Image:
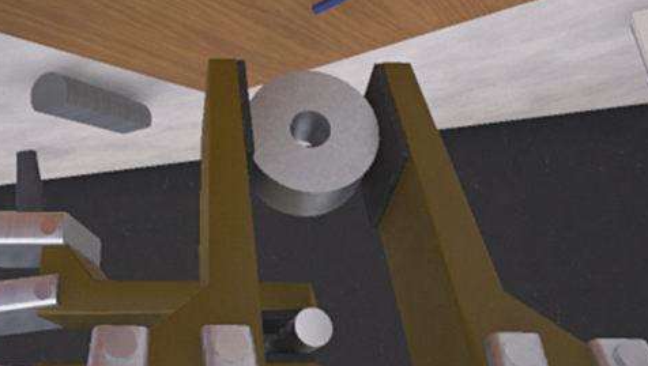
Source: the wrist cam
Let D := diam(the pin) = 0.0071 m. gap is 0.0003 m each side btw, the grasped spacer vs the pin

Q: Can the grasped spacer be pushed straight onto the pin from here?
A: No. Tilt the grasped spacer's rear end 4° right, pivoting on its leading end. Shift the grasped spacer 3.3 cm down in the image. Then guide it straight on.
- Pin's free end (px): (313, 326)
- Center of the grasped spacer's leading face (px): (300, 157)
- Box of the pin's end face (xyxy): [295, 308, 332, 346]
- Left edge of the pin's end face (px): (295, 326)
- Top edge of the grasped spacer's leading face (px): (294, 103)
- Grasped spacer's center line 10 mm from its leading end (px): (306, 138)
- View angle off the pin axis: 15°
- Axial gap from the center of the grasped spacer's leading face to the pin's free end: 0.4 cm
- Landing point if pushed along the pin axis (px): (296, 164)
